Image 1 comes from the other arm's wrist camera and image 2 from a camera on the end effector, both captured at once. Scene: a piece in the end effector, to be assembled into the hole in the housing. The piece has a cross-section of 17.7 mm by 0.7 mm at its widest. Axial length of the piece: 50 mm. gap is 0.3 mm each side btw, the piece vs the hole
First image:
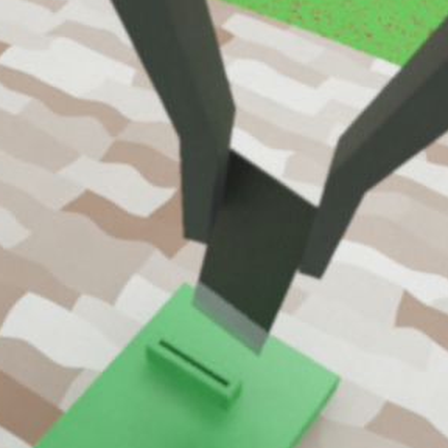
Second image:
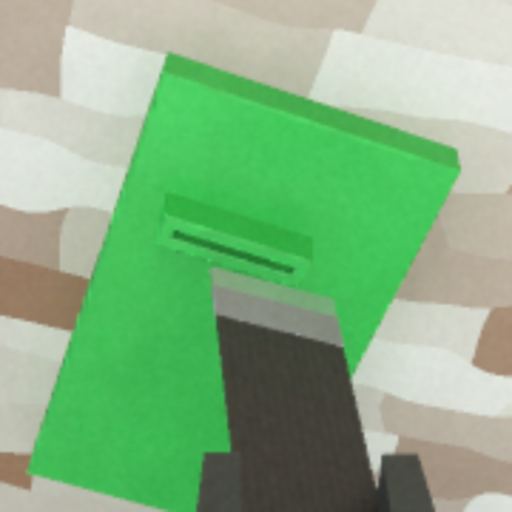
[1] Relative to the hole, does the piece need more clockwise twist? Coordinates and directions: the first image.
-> No.
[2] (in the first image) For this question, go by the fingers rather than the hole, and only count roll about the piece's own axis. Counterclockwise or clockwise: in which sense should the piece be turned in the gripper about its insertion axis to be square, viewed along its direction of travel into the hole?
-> Counterclockwise
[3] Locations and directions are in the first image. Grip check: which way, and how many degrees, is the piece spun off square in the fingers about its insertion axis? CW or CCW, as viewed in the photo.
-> CW 20.3°
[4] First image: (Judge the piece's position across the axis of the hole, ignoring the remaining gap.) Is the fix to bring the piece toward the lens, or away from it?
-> Toward the lens, 2 mm.
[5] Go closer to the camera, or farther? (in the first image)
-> Closer.
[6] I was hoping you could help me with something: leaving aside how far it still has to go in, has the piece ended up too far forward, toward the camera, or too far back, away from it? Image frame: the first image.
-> back
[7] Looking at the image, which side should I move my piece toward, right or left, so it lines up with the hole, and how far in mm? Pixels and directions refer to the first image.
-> Left, 6 mm
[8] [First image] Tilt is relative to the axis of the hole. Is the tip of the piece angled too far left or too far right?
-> Too far left
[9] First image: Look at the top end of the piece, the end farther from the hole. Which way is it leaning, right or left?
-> Right
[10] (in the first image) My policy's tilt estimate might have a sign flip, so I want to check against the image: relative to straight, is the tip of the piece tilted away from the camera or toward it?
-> The tip is tilted away from the camera.
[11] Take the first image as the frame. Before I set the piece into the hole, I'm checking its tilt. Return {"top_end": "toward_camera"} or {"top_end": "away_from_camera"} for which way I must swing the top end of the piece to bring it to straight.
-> {"top_end": "away_from_camera"}
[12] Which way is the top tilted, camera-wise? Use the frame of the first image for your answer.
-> Toward the camera.
